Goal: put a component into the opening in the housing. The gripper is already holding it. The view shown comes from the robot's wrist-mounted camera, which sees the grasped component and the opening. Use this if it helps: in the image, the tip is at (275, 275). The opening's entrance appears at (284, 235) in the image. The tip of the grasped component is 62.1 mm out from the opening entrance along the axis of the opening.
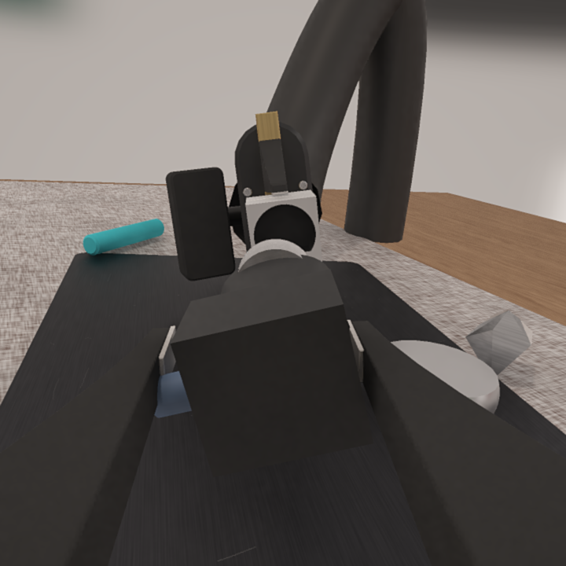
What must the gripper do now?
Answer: Tilt the component's rear end 2 degrees right, pivoting on its tip. Roll it 7 degrees clockwise, as seen from its rear end. Move the component 6 mm right. Then guide it straight in.
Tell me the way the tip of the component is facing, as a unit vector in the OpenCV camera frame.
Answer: [-0.01, -0.28, 0.96]
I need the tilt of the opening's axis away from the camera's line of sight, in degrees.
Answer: 12 degrees
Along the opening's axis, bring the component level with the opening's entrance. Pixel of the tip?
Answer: (270, 235)
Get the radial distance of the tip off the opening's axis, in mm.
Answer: 6 mm
